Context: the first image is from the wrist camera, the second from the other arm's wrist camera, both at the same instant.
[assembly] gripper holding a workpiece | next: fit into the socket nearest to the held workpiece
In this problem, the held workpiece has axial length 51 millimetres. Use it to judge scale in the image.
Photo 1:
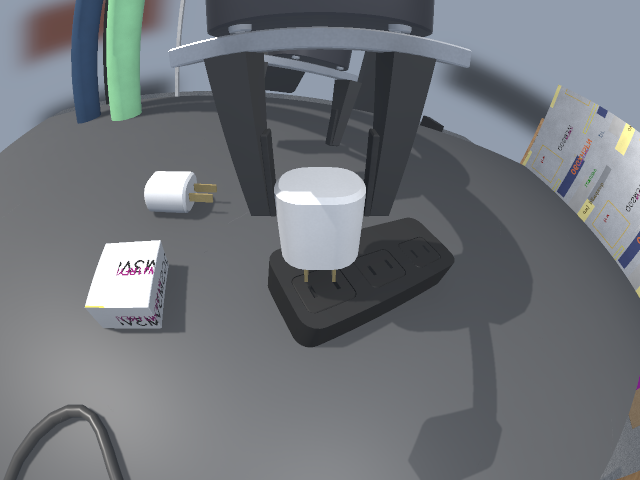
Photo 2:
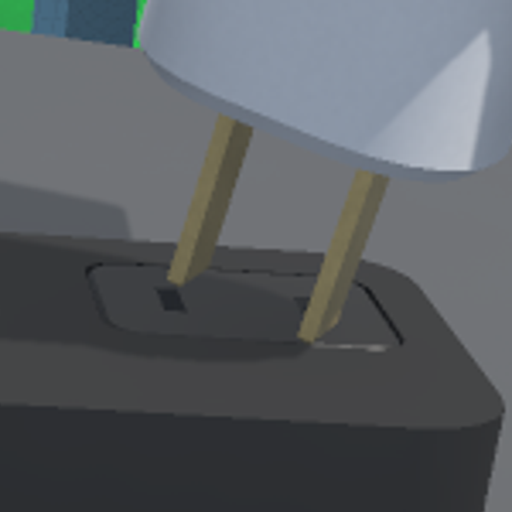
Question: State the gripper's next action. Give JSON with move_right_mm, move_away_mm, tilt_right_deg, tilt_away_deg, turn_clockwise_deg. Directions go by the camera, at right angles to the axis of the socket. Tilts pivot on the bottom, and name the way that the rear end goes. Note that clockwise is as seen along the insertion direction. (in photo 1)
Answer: {"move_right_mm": 3.5, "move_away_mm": -3.7, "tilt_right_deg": 11, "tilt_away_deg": 1, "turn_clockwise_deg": -30}
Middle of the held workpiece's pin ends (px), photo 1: [320, 277]
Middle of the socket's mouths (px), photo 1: [324, 287]
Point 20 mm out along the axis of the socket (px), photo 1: [334, 259]
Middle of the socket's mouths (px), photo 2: [240, 303]
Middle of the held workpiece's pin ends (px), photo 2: [251, 304]
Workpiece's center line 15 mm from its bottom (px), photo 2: [306, 141]
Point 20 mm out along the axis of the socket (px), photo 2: [273, 75]
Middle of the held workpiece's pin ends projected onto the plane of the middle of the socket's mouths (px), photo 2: [248, 321]
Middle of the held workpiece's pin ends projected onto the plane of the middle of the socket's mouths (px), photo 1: [319, 279]
